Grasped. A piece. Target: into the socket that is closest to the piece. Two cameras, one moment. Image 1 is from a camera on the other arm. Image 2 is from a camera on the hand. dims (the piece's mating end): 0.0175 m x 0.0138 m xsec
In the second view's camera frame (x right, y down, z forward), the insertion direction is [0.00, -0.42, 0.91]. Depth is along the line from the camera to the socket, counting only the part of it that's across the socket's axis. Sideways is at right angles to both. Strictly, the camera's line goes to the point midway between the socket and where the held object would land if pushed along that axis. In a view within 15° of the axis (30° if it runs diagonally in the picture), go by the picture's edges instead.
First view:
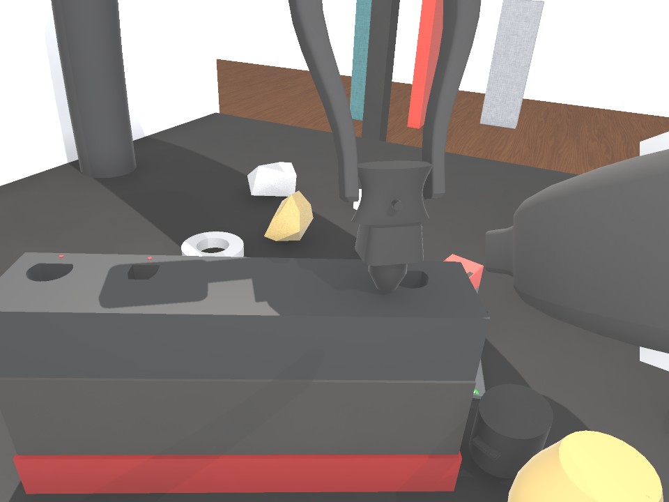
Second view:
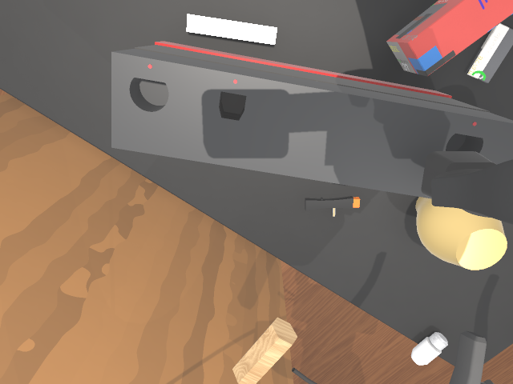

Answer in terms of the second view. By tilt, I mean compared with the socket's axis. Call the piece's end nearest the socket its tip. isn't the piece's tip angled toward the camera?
no

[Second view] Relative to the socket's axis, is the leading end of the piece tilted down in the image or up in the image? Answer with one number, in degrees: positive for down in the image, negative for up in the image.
5

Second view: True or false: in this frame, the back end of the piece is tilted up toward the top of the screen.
True

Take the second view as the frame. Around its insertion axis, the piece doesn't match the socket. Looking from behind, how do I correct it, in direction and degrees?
Clockwise by 10°

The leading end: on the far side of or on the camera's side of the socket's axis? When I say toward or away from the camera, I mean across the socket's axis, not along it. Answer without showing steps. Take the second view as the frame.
Camera's side

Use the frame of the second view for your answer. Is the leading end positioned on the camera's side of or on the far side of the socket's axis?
Camera's side
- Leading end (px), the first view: (386, 287)
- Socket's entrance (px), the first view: (408, 277)
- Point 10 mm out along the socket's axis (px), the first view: (411, 259)
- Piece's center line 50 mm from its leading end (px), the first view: (393, 181)
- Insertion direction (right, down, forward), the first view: [-0.05, 0.87, 0.48]
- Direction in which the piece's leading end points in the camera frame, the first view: [-0.02, 0.92, 0.39]
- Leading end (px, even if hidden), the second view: (434, 166)
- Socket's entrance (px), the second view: (464, 146)
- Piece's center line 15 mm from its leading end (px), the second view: (448, 173)
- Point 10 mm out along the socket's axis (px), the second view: (474, 152)
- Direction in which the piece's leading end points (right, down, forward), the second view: [0.01, -0.31, 0.95]
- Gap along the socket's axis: 2.4 mm
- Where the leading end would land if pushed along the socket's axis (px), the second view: (432, 164)
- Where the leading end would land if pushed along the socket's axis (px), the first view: (385, 291)
